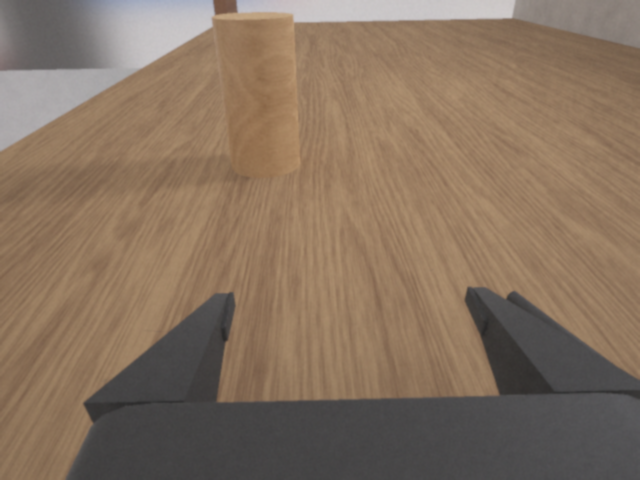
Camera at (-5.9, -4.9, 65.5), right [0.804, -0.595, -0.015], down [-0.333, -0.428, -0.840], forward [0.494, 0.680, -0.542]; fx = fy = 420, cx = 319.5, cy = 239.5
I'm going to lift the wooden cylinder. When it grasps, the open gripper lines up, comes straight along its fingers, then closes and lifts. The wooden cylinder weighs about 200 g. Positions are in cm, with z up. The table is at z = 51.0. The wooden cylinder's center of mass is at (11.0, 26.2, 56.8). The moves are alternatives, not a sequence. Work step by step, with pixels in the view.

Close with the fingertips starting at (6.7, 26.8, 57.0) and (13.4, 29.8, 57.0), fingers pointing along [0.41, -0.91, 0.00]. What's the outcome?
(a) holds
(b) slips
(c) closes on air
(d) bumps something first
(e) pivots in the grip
Open fingertips: (208, 101) and (263, 82)
Their height above the table: 6.0 cm
Way in: clear.
The fingers overlap it by 0.7 cm from their tips.
They meet a corner or a slope.
That's too steep for friction to hold.
Answer: b

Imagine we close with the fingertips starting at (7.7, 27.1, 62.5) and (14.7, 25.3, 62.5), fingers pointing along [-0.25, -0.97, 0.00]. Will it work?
Open fingertips: (206, 20) and (302, 15)
Their height above the table: 11.5 cm
Way in: clear.
The fingers overlap it by 2.9 cm from their tips.
Width at the pads: 5.9 cm
Once gripped, the pads press on it about 5° from head-on.
Weight: about 200 g
Center of mass: (260, 96)
The pads can hold that.
Answer: Yes.

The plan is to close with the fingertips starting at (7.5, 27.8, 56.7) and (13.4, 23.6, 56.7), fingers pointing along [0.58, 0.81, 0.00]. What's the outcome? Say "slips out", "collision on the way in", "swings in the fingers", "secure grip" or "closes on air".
Open fingertips: (212, 100) and (303, 98)
Their height above the table: 5.7 cm
Way in: clear.
The fingers overlap it by 2.3 cm from their tips.
Width at the pads: 5.7 cm
Once gripped, the pads press on it about 15° from head-on.
Weight: about 200 g
Center of mass: (260, 96)
The pads can hold that.
Answer: secure grip
